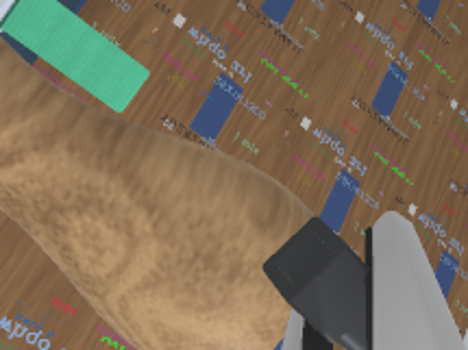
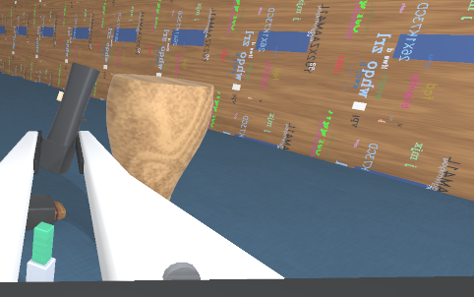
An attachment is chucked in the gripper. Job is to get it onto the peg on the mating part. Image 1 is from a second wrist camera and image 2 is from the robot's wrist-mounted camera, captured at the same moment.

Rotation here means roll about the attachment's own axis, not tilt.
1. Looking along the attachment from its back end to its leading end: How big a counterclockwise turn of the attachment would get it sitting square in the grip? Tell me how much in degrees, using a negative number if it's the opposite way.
23

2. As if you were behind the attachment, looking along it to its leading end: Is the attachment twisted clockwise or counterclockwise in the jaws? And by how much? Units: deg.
Clockwise, 23°

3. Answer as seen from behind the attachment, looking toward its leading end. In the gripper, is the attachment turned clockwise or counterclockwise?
Clockwise

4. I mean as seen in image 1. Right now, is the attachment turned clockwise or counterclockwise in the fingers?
Counterclockwise
